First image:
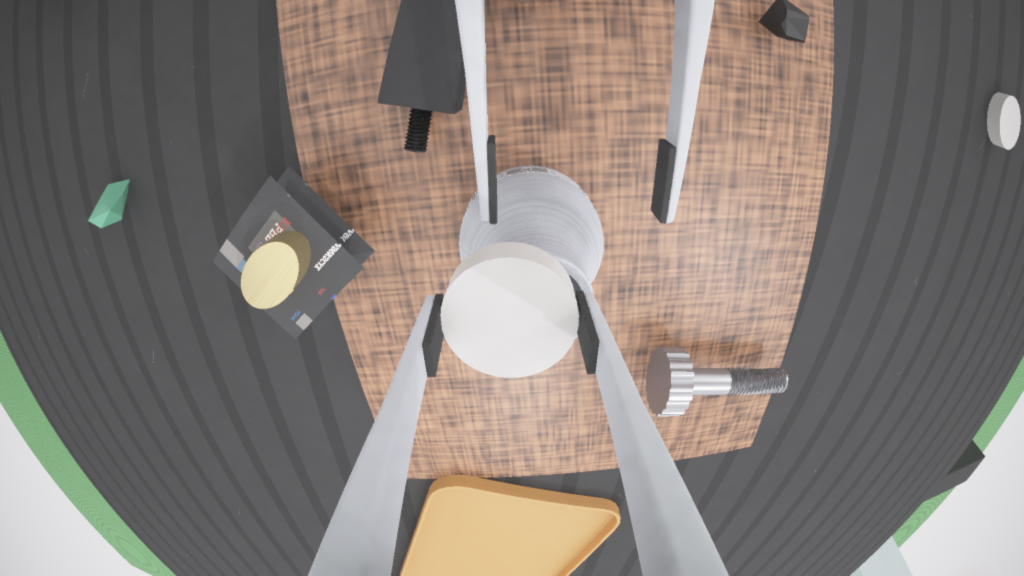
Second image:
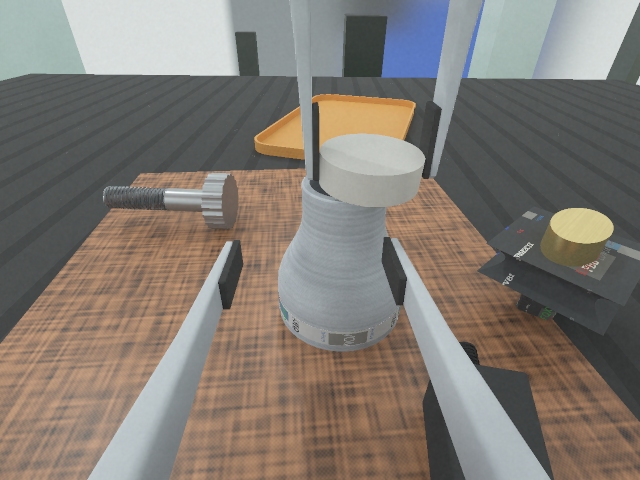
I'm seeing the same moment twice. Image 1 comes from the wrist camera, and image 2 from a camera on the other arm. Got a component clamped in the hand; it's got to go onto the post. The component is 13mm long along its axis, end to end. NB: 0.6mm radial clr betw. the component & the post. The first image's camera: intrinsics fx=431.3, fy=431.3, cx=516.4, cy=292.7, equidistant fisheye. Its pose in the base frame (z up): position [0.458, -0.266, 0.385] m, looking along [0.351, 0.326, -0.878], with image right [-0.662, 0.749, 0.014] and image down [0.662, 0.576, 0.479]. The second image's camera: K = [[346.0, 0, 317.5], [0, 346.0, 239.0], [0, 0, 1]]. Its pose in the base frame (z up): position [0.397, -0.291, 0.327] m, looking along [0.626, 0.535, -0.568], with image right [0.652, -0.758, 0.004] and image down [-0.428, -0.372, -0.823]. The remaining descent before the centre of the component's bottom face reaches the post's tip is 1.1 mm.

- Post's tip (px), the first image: (538, 307)
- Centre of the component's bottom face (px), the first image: (510, 301)
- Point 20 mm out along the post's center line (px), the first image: (542, 342)
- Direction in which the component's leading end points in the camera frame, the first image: [0.02, -0.44, 0.90]
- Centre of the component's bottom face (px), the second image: (367, 182)
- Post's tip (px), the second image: (345, 181)
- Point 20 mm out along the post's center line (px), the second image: (347, 134)
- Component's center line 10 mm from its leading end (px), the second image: (371, 159)
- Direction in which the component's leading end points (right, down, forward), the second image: [-0.04, 0.80, 0.60]
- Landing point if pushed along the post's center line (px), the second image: (367, 184)
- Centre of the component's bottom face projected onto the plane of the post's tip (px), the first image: (510, 300)
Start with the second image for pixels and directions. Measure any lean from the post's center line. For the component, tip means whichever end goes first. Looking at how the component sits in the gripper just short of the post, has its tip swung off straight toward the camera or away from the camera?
Its tip has swung 2° away from the camera.
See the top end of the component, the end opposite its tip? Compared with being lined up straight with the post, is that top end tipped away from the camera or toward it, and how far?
Toward the camera, 2 degrees.
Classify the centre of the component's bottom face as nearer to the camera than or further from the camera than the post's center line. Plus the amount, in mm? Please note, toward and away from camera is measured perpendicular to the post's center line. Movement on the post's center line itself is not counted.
Nearer, 2 mm
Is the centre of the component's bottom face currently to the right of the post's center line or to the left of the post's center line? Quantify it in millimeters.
Right, 9 mm
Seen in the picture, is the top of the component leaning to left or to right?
right
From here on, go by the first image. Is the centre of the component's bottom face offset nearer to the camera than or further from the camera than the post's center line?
Nearer
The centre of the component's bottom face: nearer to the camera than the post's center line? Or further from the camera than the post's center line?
Nearer
